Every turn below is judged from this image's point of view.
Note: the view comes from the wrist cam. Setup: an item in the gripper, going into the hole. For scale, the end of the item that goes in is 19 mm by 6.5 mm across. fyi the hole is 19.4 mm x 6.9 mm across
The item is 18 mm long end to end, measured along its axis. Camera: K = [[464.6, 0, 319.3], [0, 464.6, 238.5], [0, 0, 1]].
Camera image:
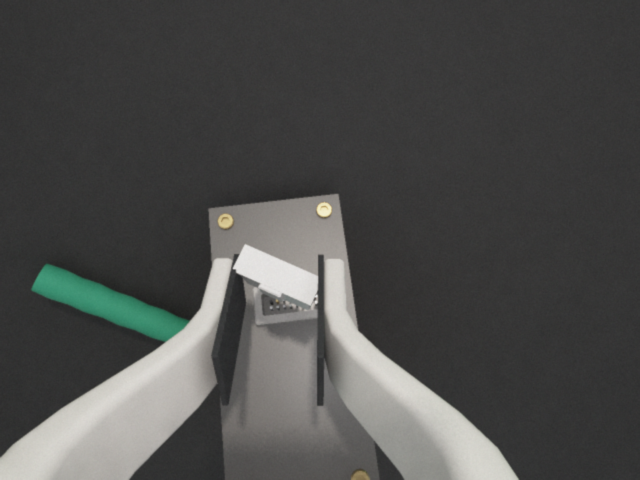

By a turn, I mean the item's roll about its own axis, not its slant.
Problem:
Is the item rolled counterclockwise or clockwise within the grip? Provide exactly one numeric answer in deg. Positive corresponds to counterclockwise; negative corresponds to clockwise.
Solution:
-24
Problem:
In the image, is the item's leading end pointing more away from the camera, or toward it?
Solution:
Away
